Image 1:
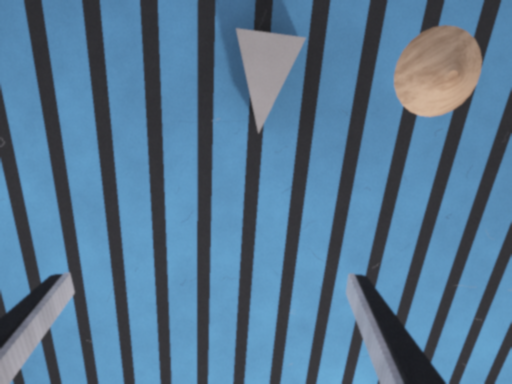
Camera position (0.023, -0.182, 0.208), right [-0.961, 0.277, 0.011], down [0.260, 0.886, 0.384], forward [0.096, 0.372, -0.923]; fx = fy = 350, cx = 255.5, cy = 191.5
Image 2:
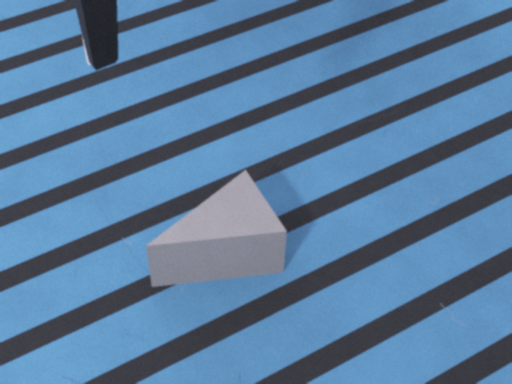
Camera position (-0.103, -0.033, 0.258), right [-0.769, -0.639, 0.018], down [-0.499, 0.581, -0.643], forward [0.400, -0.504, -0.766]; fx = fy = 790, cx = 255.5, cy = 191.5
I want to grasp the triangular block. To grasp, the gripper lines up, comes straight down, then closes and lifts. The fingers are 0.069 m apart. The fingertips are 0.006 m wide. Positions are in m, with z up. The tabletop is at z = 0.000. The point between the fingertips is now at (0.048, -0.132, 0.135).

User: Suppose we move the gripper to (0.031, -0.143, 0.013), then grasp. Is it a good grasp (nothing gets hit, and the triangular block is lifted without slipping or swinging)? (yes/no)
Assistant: yes

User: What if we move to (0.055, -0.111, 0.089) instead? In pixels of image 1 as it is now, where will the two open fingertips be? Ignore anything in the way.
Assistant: (137, 256) and (311, 257)

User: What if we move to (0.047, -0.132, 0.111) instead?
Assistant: (114, 233) and (332, 234)

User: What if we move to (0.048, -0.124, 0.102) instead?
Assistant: (130, 239) and (328, 240)
